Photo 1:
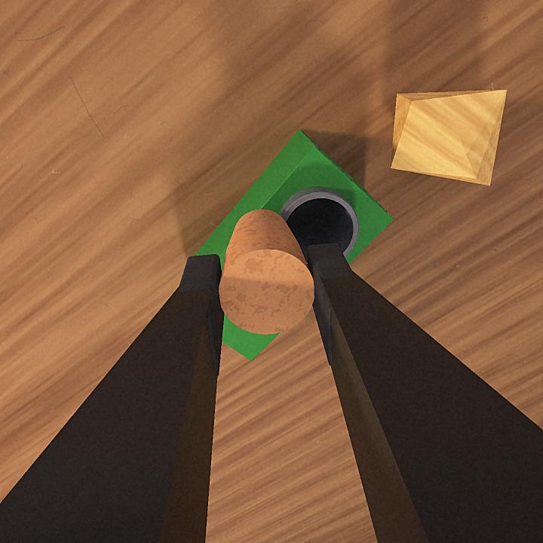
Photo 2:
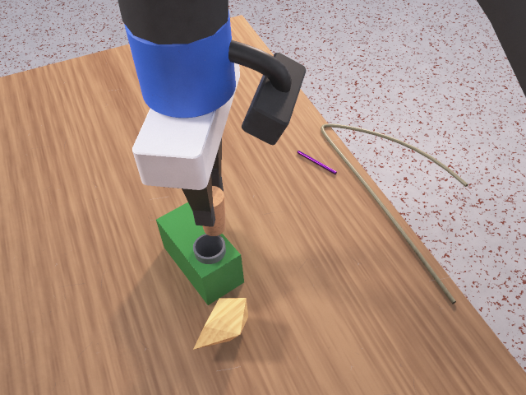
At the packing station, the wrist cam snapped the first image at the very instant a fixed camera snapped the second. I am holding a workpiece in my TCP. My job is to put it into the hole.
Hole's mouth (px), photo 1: (318, 232)
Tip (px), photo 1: (261, 236)
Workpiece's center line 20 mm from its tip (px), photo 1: (263, 258)
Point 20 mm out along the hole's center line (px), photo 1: (328, 253)
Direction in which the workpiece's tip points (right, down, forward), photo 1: [-0.04, -0.44, 0.90]
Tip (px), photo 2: (214, 227)
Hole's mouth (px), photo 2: (209, 245)
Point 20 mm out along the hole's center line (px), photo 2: (206, 232)
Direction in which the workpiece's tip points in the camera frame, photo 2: [0.04, 0.66, 0.75]
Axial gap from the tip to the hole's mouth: 0.1 mm
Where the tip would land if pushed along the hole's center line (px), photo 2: (214, 227)
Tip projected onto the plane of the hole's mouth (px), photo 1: (261, 236)

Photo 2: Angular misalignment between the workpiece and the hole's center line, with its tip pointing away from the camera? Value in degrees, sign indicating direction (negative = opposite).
0

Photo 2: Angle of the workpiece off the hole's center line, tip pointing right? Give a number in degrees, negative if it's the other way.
0

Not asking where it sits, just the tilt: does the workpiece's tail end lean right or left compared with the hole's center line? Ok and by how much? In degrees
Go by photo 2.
0°

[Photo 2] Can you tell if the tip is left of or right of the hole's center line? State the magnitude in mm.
Right, 7.7 mm

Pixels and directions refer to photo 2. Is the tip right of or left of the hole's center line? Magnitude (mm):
Right, 7.7 mm

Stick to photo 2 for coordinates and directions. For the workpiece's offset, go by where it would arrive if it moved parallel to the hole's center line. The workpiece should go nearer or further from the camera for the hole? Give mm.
Nearer, 19.2 mm.

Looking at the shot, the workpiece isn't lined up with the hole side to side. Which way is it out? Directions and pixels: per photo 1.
Left

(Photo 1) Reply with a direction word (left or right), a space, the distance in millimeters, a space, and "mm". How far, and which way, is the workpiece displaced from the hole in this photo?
left 20.2 mm
